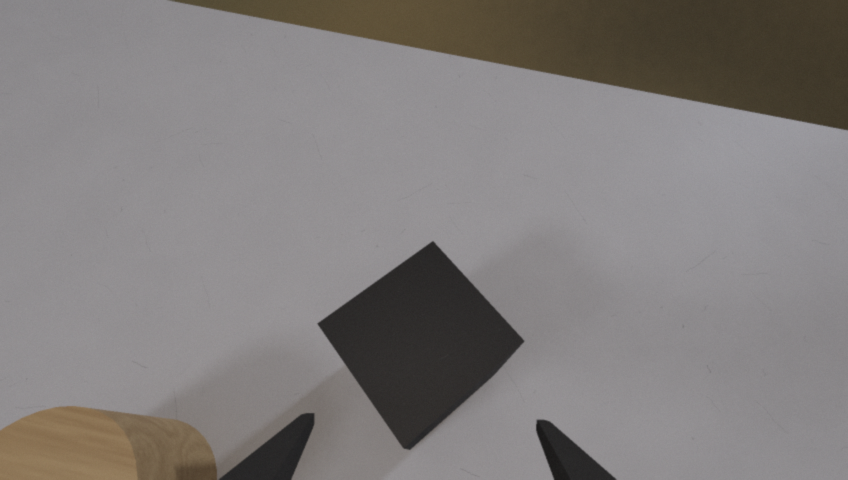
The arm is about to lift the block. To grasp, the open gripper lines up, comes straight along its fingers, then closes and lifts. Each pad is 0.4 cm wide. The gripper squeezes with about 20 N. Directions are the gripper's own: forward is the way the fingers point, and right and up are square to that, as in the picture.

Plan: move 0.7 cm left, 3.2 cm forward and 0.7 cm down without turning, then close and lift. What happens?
It slips out as the fingers close.

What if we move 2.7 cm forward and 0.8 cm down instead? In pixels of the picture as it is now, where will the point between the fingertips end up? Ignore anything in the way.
(425, 399)

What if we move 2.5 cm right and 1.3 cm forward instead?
(498, 401)

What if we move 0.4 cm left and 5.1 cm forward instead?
(416, 354)

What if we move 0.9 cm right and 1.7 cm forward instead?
(450, 394)

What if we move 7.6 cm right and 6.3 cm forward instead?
(590, 348)

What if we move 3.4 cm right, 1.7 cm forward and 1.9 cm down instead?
(519, 448)

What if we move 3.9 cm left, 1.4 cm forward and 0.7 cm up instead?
(313, 375)

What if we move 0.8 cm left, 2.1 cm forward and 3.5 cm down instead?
(403, 475)
